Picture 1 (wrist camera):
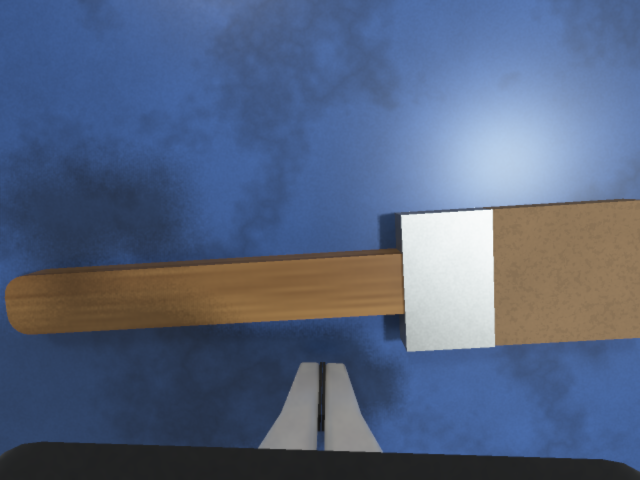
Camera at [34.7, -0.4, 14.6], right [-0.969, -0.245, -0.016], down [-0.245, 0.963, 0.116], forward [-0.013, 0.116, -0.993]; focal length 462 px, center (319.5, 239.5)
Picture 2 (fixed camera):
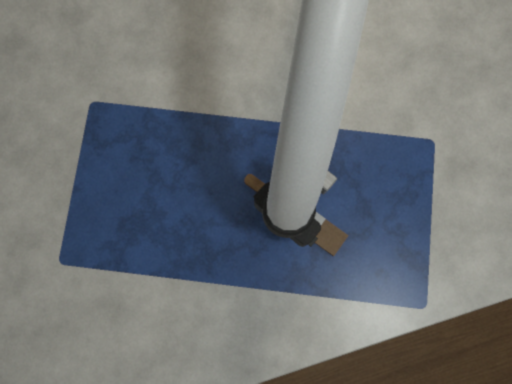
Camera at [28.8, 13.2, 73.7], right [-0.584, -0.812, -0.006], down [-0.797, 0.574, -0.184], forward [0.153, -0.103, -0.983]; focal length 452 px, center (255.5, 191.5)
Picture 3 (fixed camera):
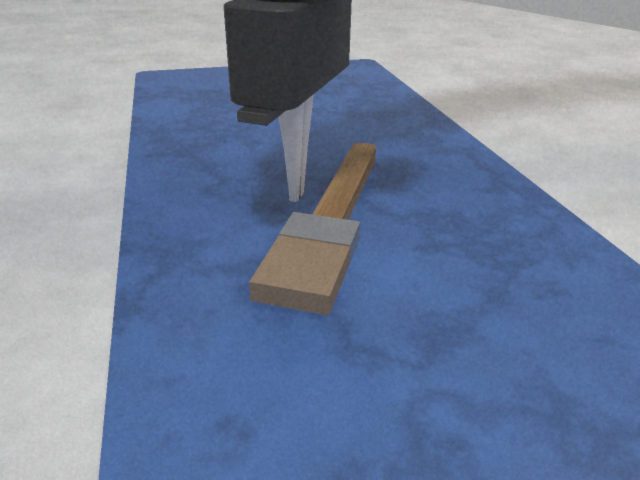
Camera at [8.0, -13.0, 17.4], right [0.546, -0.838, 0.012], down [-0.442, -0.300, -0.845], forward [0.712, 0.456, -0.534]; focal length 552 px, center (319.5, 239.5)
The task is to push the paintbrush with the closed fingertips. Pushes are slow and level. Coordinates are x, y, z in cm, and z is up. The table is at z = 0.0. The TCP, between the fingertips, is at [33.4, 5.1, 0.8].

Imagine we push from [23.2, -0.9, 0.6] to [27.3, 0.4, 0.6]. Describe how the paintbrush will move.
It slides along with almost no turn.
